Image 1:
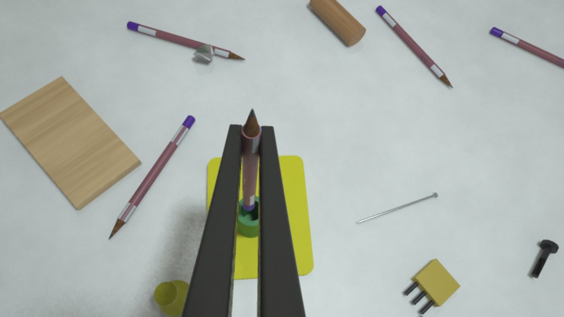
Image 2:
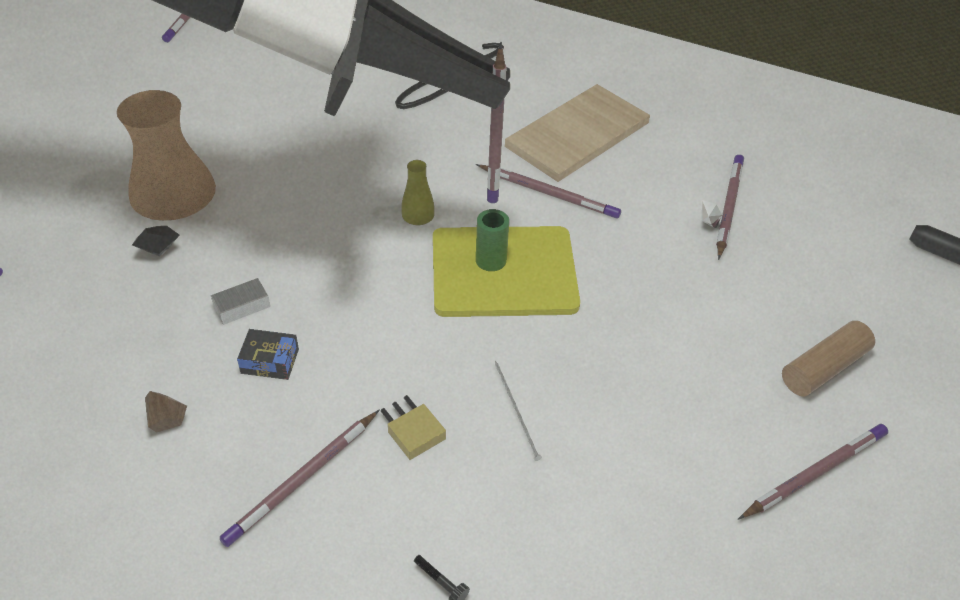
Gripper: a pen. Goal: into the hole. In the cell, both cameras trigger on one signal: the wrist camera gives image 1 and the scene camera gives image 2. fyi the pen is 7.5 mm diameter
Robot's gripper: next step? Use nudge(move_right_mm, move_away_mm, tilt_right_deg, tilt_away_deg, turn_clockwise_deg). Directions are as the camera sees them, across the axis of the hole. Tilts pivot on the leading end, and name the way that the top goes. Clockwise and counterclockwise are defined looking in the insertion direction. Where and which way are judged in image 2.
nudge(1.1, -2.1, 0, 0, 0)
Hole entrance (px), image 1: x=251, y=210
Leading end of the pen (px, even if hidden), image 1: x=248, y=205
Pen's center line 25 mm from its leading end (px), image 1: x=249, y=192
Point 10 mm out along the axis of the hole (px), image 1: x=252, y=206
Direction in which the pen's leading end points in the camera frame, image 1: [-0.10, 0.41, 0.91]
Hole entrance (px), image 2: x=493, y=220
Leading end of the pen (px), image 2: x=492, y=200
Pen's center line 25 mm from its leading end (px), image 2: x=494, y=170
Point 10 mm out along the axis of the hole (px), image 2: x=493, y=208
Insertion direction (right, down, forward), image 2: [-0.03, 0.66, 0.75]
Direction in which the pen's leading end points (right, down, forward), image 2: [-0.03, 0.66, 0.75]
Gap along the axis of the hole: 15 mm
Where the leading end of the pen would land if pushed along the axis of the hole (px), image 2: x=491, y=217
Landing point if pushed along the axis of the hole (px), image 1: x=248, y=211
